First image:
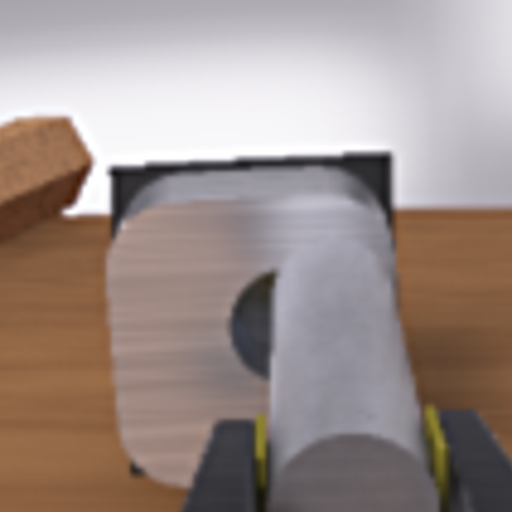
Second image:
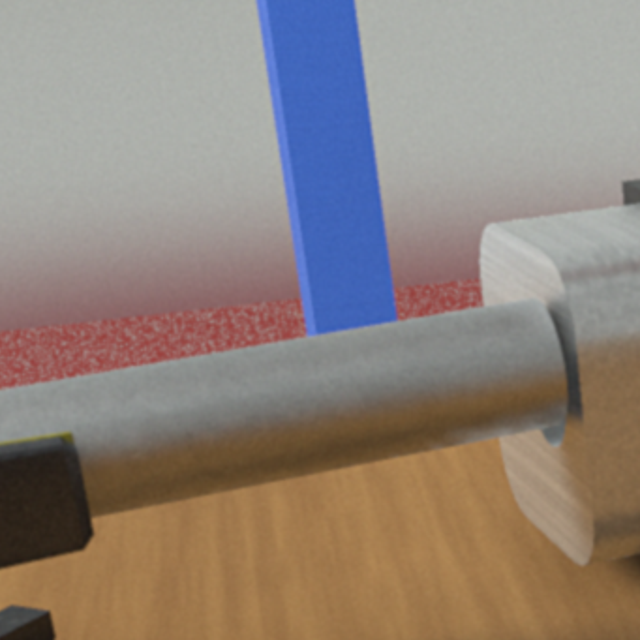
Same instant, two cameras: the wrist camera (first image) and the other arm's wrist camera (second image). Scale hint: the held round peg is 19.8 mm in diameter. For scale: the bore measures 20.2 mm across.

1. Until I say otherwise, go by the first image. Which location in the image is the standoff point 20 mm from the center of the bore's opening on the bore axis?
x=290, y=361
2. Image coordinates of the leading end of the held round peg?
x=332, y=295
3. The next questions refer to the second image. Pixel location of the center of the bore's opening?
x=544, y=384
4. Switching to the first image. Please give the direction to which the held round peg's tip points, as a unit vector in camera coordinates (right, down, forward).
[0.00, -0.39, 0.92]
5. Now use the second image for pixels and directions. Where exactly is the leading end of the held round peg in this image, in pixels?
x=545, y=362
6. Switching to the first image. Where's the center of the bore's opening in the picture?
x=289, y=326
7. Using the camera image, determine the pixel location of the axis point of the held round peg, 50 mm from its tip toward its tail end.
x=342, y=396
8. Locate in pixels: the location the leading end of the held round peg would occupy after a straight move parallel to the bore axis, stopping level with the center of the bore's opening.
x=332, y=292
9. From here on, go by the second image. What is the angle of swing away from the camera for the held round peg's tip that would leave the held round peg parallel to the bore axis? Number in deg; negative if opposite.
1
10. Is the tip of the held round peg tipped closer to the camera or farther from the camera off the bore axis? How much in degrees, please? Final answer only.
closer, 1°
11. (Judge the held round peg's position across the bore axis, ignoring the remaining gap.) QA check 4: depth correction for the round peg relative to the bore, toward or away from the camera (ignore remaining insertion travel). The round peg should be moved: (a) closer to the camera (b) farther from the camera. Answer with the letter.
b
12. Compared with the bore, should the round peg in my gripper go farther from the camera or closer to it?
It should go farther from the camera.
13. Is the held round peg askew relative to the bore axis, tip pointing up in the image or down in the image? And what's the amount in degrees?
up, 1°
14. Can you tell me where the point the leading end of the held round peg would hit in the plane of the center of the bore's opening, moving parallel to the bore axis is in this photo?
x=556, y=360
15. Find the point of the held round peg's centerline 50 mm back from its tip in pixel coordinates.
x=216, y=423
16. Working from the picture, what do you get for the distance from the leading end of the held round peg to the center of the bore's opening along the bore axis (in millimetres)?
1.7 mm
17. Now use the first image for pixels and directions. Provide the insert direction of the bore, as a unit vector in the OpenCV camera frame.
[-0.01, -0.37, 0.93]
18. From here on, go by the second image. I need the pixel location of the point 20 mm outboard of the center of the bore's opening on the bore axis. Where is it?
x=421, y=404
